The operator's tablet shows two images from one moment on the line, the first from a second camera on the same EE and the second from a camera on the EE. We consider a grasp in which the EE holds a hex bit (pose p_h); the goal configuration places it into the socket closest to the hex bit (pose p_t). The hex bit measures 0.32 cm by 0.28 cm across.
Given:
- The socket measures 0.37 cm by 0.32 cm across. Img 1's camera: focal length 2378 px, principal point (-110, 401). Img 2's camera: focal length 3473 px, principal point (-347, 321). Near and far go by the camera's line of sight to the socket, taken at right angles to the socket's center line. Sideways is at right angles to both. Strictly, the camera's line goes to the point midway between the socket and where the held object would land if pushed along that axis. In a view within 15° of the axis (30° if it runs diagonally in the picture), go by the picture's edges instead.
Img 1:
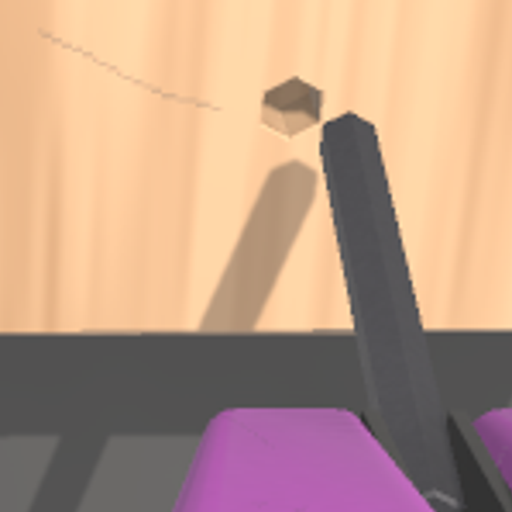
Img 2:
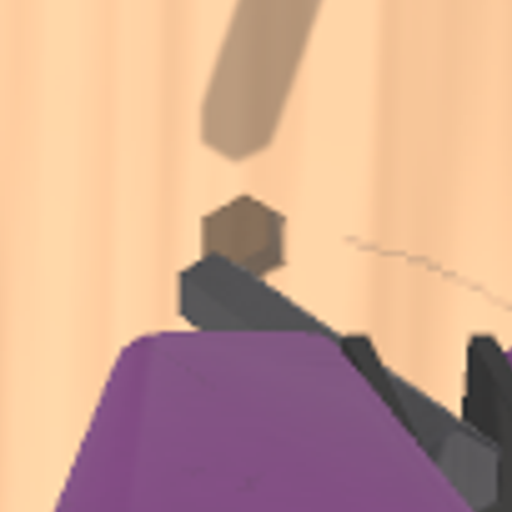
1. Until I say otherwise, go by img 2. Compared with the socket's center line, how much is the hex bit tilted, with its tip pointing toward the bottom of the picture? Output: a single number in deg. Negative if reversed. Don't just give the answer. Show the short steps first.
Tip at (212, 291)
30 mm back along its center line: (425, 453)
If it were straight, that would be at (372, 481)
The difference has a component of 27.0 px toward the top of the picture
At about 32.88 px/mm, that's 27.0 / 32.88 = 0.8 mm
Its tail end leans asin(0.8 / 30) = 2° that way, so its tip points toward the bottom of the picture
So: +2

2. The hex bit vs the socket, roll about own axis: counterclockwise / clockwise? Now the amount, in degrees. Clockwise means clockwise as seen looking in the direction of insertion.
0 deg

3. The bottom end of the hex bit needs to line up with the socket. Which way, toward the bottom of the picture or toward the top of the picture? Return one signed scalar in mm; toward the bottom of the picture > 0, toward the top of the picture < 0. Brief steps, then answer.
Tip at (212, 291), socket at (244, 239)
Gap along the axis ≈ 5.3 mm
Pushed straight in, it lands at (191, 266)
Its miss has a component of 27.0 px toward the bottom of the picture
Scale that way ≈ 24.9 px/mm
Offset = 27.0 / 24.9 = 1.1 mm
So: -1.1

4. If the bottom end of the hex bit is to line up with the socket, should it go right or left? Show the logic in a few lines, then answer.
Tip at (212, 291), socket at (244, 239)
Gap along the axis ≈ 5.3 mm
Pushed straight in, it lands at (191, 266)
Its miss has a component of 52.1 px left
Scale that way ≈ 25.28 px/mm
Offset = 52.1 / 25.28 = 2.1 mm
So: right

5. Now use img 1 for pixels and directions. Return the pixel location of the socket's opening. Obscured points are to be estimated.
(291, 109)

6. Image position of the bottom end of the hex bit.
(346, 136)

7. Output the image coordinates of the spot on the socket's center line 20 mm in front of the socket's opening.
(350, 296)

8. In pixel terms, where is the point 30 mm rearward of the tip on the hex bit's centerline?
(420, 475)

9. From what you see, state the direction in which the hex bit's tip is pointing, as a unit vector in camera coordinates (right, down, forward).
[0.05, -0.57, 0.82]

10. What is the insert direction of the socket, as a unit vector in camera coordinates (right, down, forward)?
[0.00, -0.55, 0.83]

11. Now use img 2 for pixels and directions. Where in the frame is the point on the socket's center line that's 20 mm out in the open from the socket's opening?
(343, 341)

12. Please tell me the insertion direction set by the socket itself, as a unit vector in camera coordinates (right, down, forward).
[0.00, -0.20, 0.98]

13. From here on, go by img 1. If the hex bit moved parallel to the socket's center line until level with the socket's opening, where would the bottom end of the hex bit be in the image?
(331, 91)
